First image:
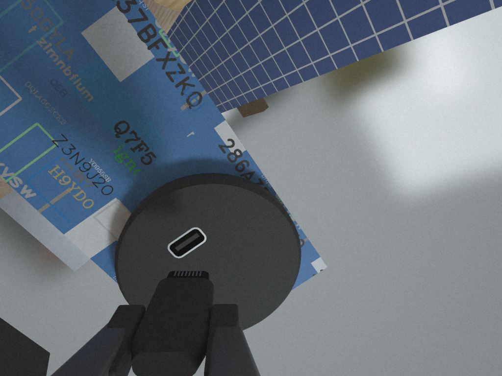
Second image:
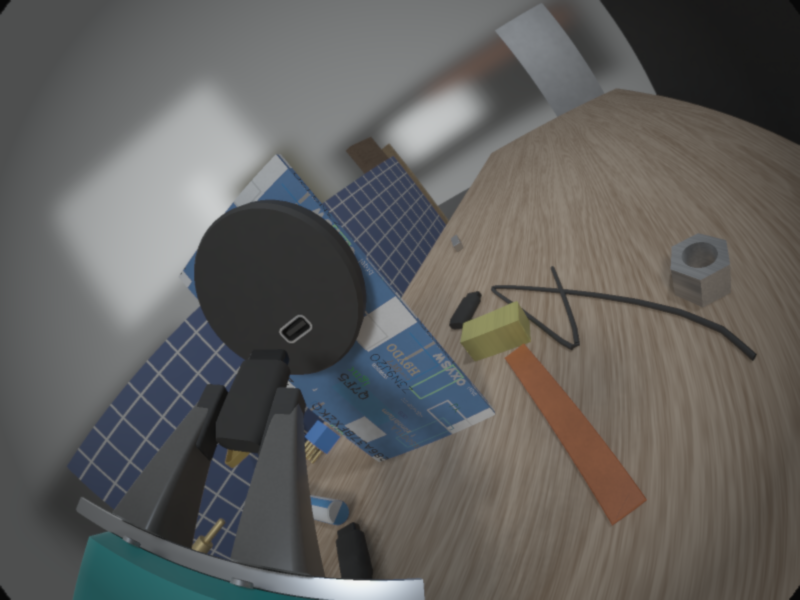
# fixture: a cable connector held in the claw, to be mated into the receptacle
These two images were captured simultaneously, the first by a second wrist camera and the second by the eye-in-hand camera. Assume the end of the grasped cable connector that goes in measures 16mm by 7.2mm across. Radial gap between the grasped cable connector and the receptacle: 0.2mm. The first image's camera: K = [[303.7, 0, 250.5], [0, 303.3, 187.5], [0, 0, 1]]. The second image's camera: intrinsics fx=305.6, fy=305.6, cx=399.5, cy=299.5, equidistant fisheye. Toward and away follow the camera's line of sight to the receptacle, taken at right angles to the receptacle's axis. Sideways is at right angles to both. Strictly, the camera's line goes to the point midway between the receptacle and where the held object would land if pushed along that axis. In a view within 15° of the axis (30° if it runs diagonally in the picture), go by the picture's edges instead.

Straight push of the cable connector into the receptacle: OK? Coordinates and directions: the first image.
Not yet. Tilt the cable connector's rear end 6.2° right and 5.8° to the far side, pivoting on its tip. Roll it 36.0° counterclockwise, as seen from its rear end. Shift the cable connector 2 mm left and 2 mm to the near side. Then push it straight in.
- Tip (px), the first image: (188, 279)
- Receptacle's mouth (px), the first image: (187, 242)
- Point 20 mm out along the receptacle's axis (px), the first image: (184, 267)
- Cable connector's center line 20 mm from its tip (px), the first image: (180, 310)
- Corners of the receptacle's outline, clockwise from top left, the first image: (167, 246), (196, 227), (206, 238), (178, 258)
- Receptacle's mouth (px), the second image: (295, 329)
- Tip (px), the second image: (270, 355)
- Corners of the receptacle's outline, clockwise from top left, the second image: (279, 331), (300, 314), (312, 326), (290, 342)
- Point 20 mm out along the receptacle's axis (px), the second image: (279, 354)
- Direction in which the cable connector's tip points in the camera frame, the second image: [-0.04, -0.55, 0.84]
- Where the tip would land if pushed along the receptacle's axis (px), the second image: (291, 324)
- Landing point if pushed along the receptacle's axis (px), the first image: (191, 247)
